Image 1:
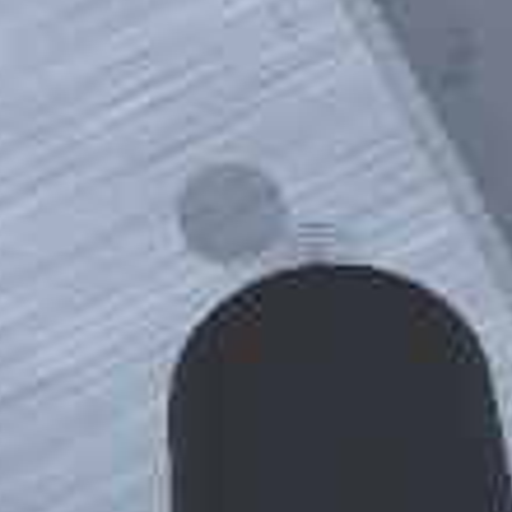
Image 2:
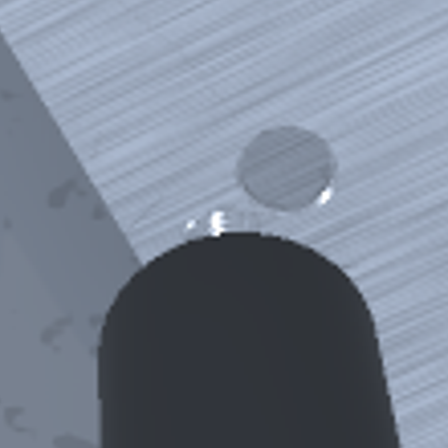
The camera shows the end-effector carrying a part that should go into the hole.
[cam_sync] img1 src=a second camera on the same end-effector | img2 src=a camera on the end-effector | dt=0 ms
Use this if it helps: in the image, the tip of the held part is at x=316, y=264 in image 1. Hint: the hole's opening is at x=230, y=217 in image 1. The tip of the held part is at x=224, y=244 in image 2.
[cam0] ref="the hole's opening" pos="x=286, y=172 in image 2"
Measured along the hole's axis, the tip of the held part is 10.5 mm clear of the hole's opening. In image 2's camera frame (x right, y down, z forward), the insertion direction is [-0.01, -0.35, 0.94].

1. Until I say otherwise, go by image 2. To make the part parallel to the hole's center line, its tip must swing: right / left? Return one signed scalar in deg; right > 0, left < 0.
1

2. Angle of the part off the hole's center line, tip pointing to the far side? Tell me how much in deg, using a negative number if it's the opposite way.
2

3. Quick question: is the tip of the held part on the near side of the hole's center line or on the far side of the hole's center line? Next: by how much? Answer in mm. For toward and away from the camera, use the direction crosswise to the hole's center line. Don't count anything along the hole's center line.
0 mm

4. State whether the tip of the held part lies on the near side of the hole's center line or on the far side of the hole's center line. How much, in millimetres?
0 mm
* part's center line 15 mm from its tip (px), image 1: x=327, y=373
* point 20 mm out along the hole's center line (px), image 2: x=305, y=287
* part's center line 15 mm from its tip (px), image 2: x=235, y=331
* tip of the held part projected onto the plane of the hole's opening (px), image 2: x=218, y=185
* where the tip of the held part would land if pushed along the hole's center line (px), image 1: x=309, y=202
